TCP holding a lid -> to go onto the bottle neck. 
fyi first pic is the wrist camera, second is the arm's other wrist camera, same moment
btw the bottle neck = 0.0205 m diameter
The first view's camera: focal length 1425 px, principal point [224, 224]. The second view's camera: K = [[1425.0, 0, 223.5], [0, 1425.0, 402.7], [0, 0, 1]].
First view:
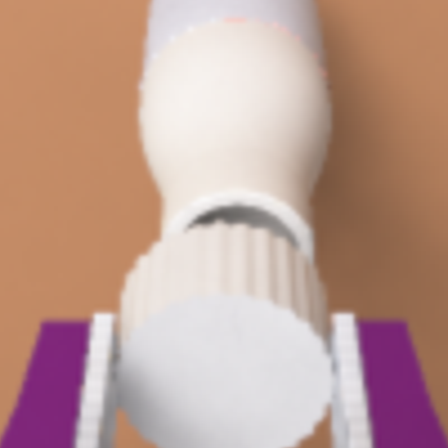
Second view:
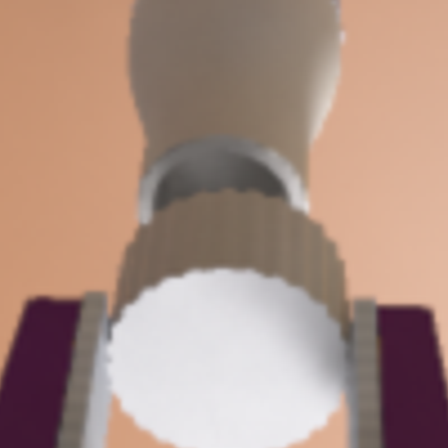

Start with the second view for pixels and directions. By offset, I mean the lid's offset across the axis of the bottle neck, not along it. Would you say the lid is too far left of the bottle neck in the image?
No

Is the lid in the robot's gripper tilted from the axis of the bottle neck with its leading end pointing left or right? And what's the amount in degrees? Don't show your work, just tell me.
0°
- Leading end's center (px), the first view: [224, 309]
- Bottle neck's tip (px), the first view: [237, 258]
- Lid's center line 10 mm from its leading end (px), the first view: [223, 359]
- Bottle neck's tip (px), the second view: [221, 212]
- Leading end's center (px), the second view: [232, 286]
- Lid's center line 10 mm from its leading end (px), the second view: [229, 341]
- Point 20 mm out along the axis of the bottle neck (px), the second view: [213, 315]
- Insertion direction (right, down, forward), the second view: [0.04, -0.66, 0.75]
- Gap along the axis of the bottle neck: 13.0 mm
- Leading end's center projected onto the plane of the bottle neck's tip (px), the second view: [236, 220]
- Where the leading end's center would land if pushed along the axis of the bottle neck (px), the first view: [224, 251]
